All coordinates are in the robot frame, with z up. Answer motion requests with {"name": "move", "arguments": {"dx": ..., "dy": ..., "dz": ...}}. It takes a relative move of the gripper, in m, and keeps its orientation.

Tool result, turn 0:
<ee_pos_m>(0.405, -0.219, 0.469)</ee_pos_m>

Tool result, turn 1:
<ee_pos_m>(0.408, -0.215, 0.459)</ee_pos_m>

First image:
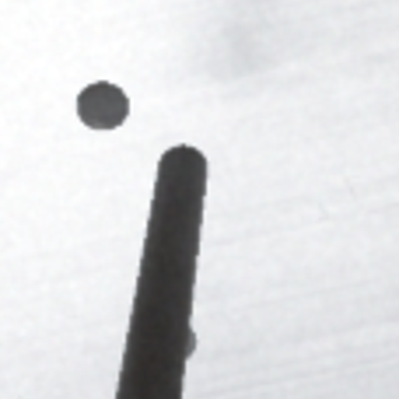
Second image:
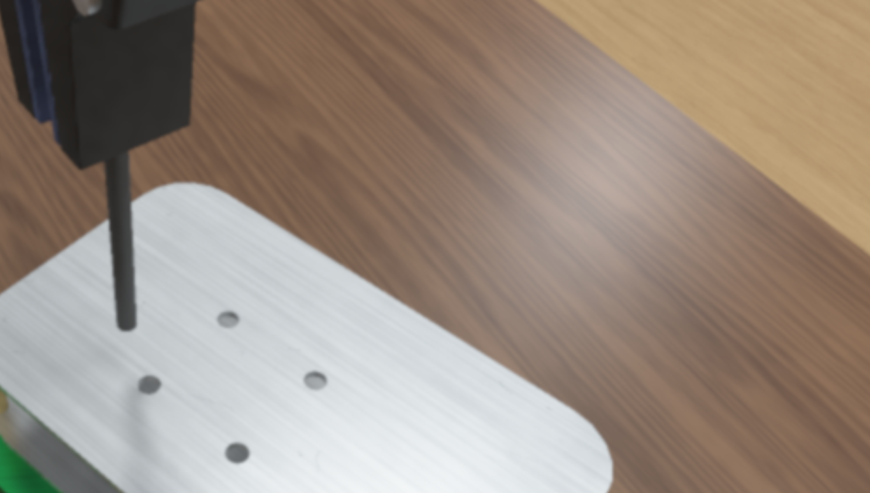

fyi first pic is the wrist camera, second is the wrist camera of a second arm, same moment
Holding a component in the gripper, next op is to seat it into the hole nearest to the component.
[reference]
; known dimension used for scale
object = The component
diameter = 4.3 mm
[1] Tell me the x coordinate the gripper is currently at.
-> 0.408 m
